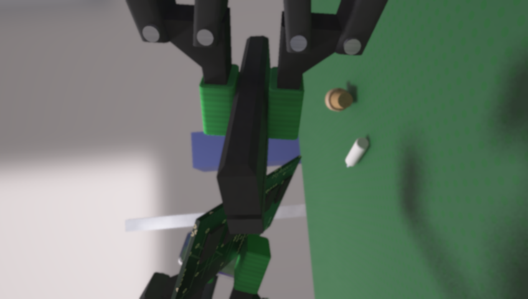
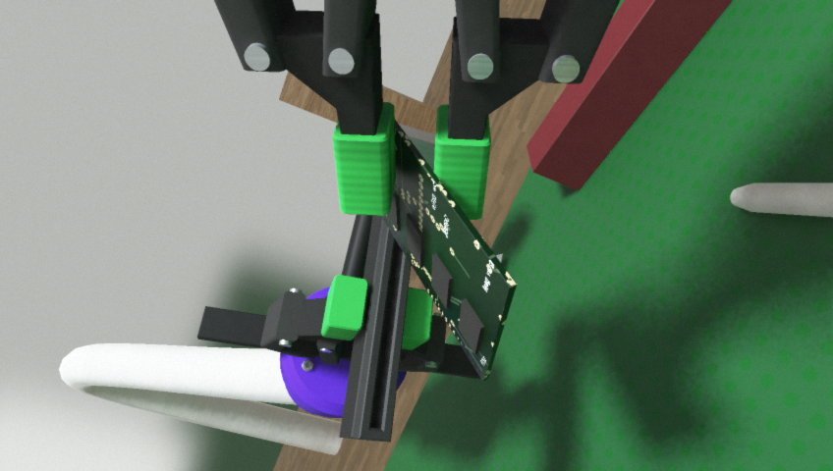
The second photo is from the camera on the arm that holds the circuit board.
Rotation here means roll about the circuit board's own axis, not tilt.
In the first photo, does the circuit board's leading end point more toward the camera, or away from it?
toward

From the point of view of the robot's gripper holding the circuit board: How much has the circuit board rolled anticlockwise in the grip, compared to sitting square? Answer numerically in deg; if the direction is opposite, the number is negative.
31
